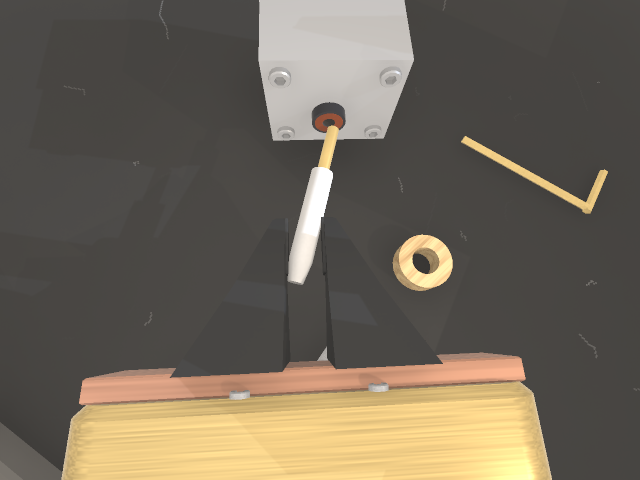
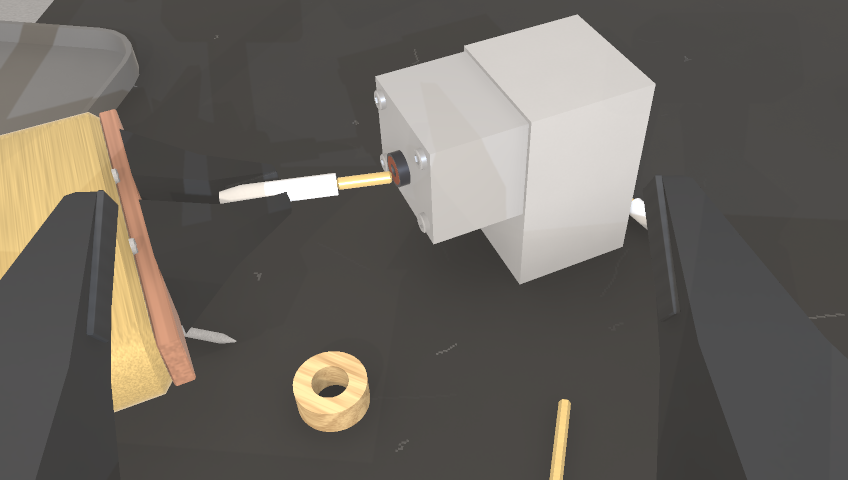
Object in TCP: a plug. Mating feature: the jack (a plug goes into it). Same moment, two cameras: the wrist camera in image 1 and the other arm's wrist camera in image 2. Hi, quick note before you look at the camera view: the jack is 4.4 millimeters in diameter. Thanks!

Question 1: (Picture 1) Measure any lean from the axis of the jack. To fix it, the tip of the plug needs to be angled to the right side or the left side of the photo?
It needs to be angled to the left side.
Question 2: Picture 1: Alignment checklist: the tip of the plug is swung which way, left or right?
right
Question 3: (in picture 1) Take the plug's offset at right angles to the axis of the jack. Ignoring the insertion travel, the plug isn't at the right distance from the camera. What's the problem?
It's too far from the camera.
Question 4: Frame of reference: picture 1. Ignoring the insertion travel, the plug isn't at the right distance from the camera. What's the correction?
Bring it closer to the camera.
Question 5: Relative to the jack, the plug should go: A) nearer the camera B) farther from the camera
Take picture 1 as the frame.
A
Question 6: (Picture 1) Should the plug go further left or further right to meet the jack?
left
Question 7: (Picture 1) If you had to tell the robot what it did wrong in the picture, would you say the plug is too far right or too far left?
I'd say it's too far right.
